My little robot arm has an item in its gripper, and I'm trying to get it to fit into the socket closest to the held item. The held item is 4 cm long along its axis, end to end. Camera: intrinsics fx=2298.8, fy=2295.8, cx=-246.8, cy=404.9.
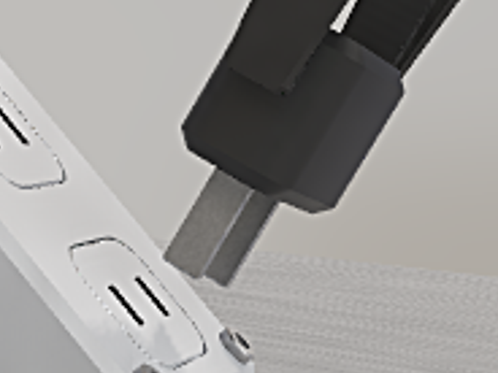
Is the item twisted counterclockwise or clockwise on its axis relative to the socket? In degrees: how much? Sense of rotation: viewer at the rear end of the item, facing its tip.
Clockwise, 10°
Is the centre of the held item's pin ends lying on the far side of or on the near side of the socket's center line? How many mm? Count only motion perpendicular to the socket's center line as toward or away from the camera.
Far side, 4 mm
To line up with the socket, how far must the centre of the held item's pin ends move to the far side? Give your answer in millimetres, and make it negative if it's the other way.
-4
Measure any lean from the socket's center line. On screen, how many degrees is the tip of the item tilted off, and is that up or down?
19°, down
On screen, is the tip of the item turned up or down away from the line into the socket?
down
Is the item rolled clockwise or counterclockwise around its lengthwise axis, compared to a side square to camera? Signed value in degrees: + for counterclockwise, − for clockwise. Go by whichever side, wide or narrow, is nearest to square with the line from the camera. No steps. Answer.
-20
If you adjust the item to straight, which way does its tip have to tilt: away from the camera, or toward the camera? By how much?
Away from the camera, 10 degrees
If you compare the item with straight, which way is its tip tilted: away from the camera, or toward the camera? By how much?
Toward the camera, 10 degrees
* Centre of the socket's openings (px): [139, 300]
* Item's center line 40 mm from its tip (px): [338, 36]
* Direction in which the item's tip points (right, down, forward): [-0.47, 0.85, 0.23]
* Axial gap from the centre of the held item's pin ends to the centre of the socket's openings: 8 mm
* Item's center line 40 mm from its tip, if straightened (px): [406, 94]
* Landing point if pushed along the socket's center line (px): [155, 307]
